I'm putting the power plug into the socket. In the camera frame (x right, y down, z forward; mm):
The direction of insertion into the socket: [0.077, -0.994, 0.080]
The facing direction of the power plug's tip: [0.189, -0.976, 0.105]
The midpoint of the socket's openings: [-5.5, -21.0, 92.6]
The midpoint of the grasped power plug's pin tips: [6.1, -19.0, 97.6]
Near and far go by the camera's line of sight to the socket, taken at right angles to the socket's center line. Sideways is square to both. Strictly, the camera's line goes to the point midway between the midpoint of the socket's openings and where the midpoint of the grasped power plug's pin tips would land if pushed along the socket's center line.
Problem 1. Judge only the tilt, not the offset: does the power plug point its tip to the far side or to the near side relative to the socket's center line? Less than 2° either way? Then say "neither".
neither
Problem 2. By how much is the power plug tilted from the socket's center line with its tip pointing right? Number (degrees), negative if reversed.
6.5
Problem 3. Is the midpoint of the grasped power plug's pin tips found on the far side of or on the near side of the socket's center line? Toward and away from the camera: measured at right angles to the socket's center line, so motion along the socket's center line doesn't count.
far side
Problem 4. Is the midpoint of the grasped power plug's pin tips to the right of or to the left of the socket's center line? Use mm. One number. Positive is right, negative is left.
11.8
